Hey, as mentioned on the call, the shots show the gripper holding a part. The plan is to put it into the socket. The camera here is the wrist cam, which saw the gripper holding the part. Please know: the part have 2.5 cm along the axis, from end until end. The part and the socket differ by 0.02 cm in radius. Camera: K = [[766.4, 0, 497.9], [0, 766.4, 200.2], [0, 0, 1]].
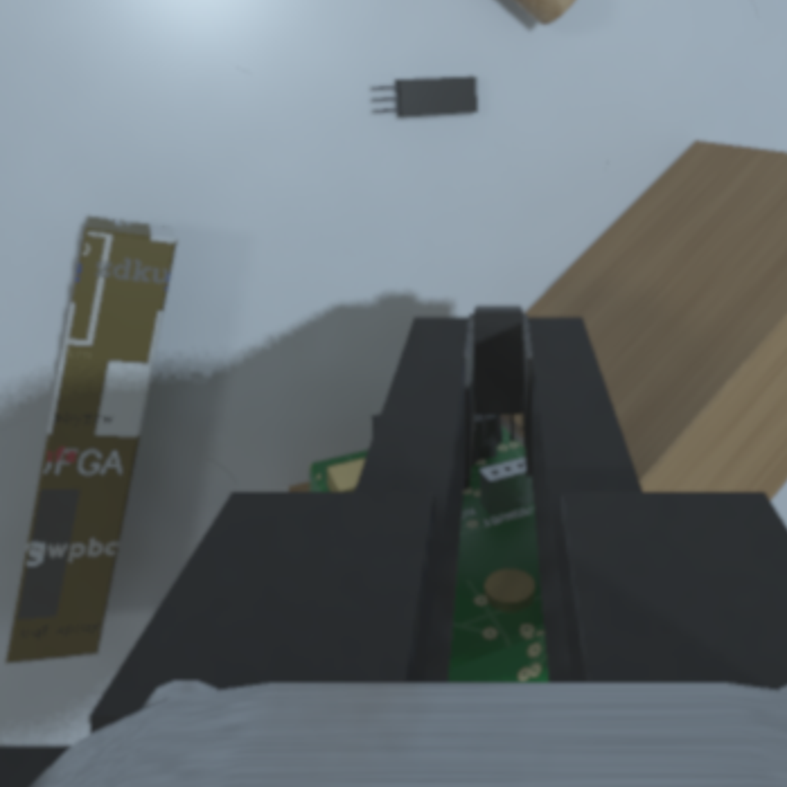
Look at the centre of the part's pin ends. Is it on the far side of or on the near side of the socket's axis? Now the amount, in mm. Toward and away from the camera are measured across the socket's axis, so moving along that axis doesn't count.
4 mm to the far side
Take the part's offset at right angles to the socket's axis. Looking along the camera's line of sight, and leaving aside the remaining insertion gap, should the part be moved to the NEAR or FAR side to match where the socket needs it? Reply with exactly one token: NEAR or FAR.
NEAR
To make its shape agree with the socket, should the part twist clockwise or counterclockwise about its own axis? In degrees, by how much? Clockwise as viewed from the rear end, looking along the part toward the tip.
Hard to tell from this view: probably between 0° and 31° counterclockwise. I'd look again from closer, or from another side.
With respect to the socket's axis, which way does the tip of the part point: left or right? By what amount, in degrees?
1° left
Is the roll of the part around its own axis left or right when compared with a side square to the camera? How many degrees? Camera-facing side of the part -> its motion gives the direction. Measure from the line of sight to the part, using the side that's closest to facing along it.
Unclear from this view: somewhere between 9° left and 22° right. A closer look or another angle would help.
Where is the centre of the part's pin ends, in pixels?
[498, 440]
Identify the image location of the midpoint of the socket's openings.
[508, 468]
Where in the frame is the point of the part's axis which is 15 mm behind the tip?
[498, 362]
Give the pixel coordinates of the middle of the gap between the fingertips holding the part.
[498, 366]
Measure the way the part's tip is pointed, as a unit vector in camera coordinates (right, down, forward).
[0.00, 0.99, 0.16]
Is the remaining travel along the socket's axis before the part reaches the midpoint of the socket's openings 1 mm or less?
no
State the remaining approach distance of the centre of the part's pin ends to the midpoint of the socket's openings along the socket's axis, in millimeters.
4 mm
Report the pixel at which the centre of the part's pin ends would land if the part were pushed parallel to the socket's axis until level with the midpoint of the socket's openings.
[498, 458]
